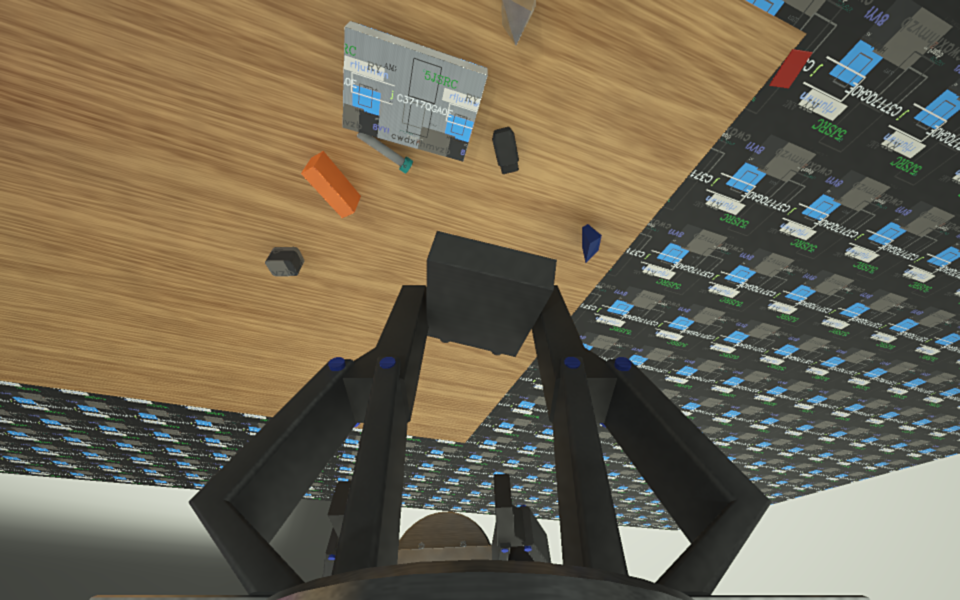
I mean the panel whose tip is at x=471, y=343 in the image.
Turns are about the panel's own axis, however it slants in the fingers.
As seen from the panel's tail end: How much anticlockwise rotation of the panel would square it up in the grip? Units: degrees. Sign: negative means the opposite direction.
11

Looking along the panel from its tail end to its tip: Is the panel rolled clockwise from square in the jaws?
Yes
